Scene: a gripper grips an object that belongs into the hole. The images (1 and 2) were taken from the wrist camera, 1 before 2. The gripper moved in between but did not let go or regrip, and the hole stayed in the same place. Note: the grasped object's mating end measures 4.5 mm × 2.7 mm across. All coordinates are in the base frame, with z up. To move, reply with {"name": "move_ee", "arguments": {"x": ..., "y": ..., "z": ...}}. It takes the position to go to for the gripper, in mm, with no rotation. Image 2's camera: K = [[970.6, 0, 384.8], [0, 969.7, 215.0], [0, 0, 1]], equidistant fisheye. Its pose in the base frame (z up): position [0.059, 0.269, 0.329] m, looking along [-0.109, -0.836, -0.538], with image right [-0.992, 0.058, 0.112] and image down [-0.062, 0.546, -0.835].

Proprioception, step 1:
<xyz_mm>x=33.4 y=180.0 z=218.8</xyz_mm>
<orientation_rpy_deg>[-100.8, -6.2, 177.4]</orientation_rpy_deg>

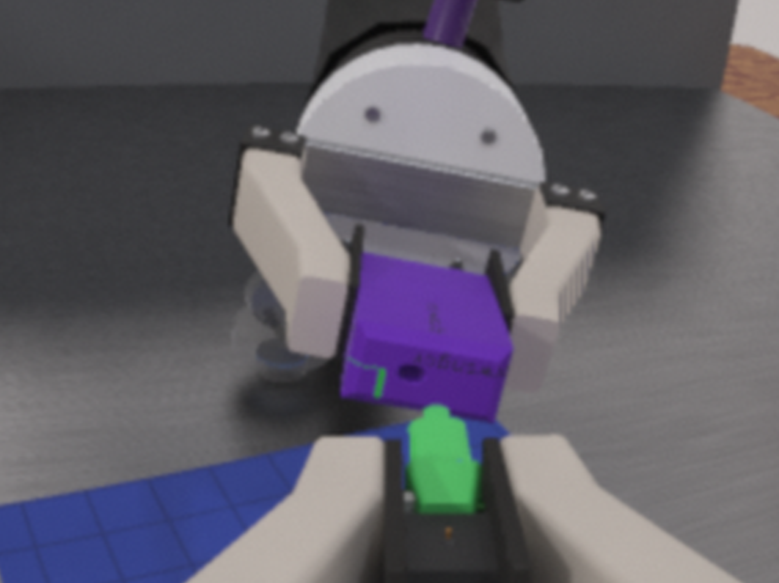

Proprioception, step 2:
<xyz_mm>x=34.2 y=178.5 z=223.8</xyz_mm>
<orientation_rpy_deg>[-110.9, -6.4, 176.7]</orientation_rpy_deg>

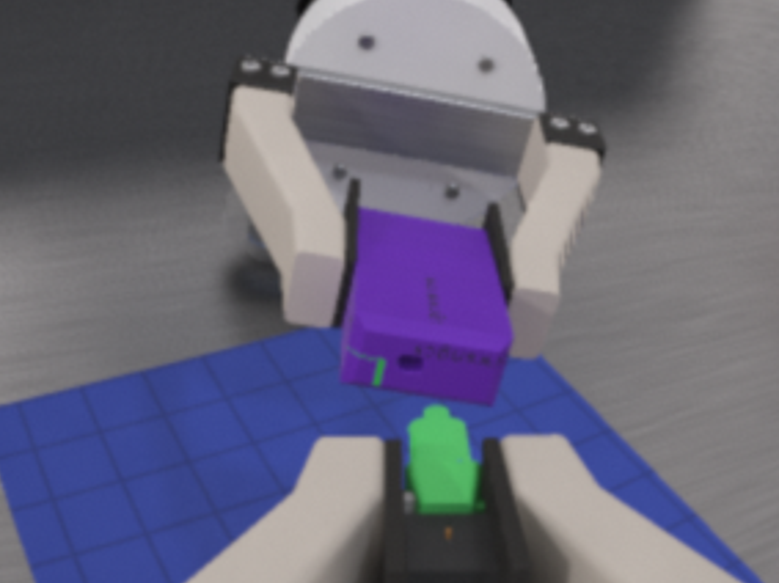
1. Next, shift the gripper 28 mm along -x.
{"name": "move_ee", "arguments": {"x": 6.2, "y": 178.5, "z": 223.8}}
